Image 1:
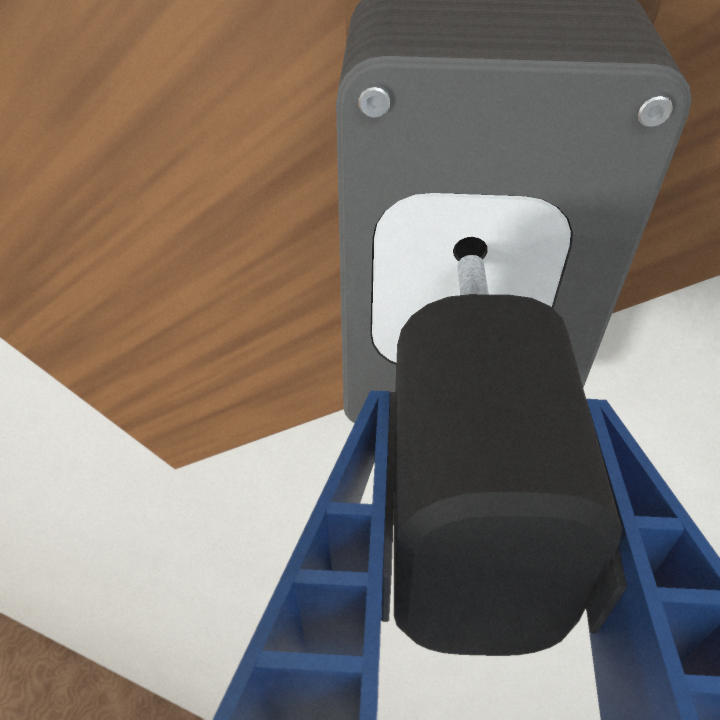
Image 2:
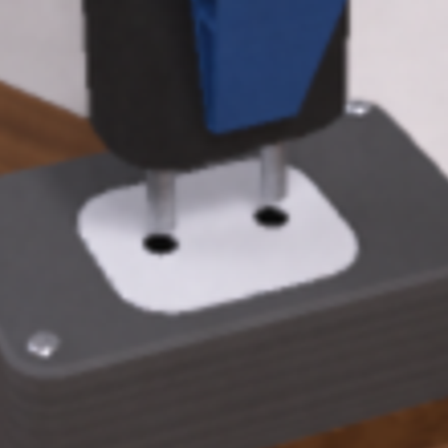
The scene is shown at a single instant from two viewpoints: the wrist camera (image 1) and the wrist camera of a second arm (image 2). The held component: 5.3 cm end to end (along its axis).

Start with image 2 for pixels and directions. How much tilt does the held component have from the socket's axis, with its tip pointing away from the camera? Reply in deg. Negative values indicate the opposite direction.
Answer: 0
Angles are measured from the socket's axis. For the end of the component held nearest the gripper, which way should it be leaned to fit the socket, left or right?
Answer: right
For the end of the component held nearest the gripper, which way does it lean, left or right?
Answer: left
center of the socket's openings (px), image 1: (463, 294)
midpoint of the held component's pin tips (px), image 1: (464, 308)
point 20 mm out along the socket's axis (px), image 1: (469, 378)
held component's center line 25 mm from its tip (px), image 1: (477, 419)
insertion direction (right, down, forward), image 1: [0.06, -0.74, 0.67]
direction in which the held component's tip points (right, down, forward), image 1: [0.03, -0.71, 0.70]
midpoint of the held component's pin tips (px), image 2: (218, 212)
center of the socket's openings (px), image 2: (216, 230)
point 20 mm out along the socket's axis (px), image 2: (221, 126)
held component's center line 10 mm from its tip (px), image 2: (218, 159)
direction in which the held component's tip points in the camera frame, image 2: [0.05, 0.84, 0.54]
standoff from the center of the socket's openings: 4 mm
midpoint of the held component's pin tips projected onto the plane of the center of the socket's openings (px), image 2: (217, 230)
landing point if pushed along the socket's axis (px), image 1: (463, 295)
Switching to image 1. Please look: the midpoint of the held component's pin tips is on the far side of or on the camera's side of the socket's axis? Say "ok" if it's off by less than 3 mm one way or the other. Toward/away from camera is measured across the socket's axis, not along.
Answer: ok
